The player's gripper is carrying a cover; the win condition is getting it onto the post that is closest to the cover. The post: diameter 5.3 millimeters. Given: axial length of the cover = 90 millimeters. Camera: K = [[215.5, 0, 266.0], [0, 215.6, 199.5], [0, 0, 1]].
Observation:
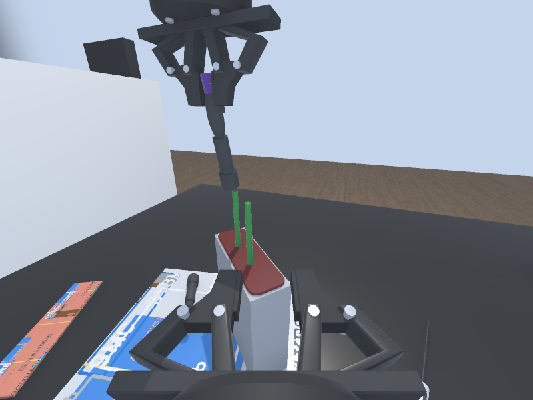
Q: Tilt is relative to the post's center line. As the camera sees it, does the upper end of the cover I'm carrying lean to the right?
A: No
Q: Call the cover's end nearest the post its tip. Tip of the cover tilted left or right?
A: Right
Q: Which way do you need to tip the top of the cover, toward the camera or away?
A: away
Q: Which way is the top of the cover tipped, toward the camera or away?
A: toward
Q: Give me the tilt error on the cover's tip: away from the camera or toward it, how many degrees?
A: Away from the camera, 10°
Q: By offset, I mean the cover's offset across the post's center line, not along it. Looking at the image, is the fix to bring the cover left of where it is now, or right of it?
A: The fix is to bring it right.
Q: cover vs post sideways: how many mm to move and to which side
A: 3.3 mm, right
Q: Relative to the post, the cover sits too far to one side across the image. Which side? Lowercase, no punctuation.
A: left
